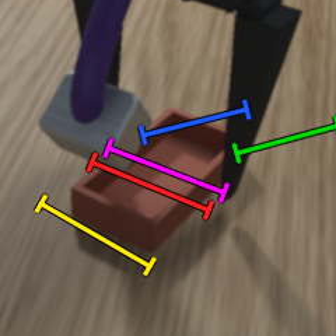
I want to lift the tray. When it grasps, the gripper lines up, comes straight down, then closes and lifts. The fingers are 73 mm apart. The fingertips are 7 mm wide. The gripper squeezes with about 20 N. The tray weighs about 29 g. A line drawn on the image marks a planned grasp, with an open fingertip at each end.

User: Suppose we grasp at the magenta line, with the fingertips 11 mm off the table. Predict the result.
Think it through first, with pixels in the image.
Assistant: Open fingertips: [108, 148] and [224, 192]
Way in: clear.
The fingers overlap it by 7 mm from their tips.
Width at the pads: 51 mm
Once gripped, the pads press on it head-on.
Weight: about 29 g
Center of mass: [162, 177], 1 mm horizontally from the middle of where it's gripped
The pads can hold that.
Answer: It's held firmly, and lifts cleanly.
